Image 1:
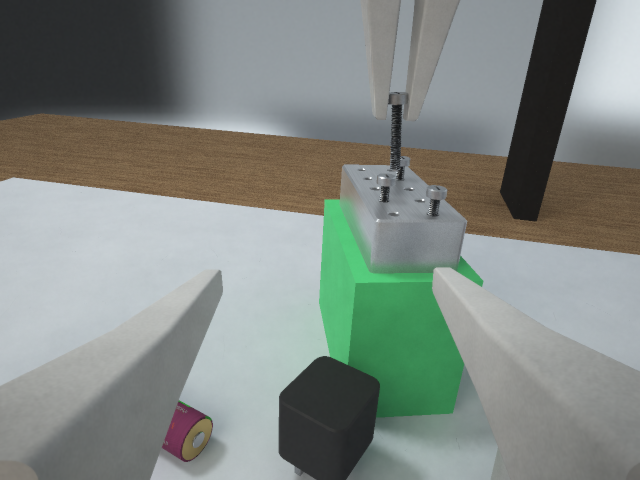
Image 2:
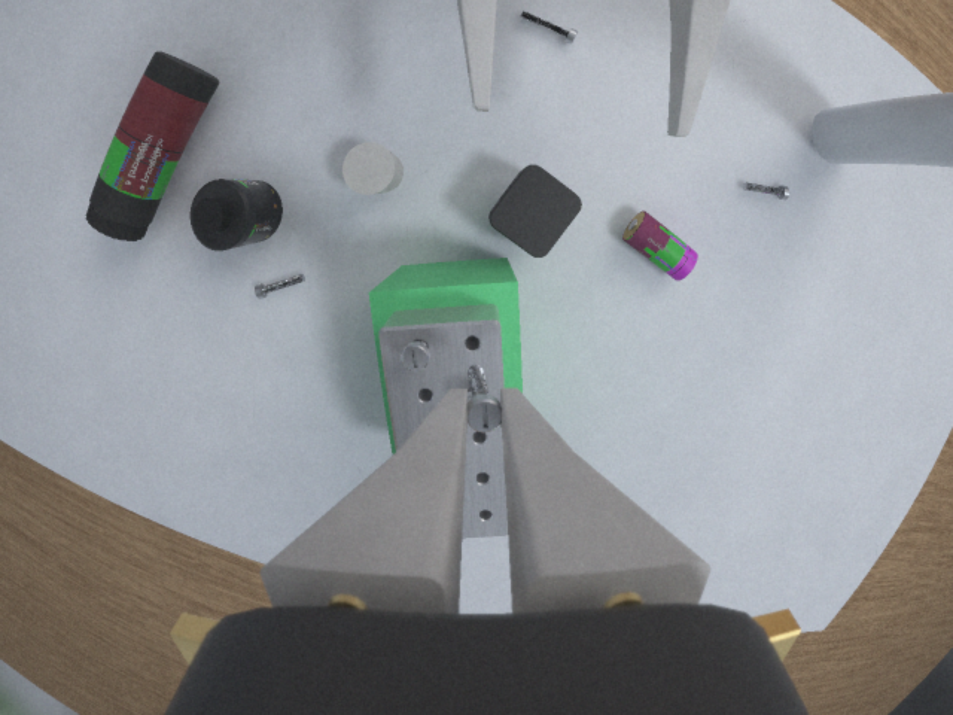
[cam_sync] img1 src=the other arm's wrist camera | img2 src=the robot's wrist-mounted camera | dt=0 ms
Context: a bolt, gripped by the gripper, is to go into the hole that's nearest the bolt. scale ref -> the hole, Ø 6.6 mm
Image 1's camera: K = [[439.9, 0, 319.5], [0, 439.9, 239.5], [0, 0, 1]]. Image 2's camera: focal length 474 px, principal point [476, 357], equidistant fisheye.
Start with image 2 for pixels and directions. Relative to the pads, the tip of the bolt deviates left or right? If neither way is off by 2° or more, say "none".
left
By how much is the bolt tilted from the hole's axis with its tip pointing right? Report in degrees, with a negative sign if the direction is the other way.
-5
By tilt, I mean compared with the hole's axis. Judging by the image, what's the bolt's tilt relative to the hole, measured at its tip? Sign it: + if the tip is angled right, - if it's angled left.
-5°
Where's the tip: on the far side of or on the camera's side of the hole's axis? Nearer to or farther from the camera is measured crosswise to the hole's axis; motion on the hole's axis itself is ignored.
far side
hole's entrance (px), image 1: [393, 213]
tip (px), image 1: [395, 169]
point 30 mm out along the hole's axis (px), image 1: [400, 162]
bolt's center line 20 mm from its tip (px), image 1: [396, 132]
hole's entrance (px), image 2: [472, 343]
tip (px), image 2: [475, 371]
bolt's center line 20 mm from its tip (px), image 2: [479, 391]
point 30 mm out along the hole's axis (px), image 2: [470, 367]
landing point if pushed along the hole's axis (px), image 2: [475, 351]
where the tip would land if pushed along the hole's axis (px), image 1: [390, 211]
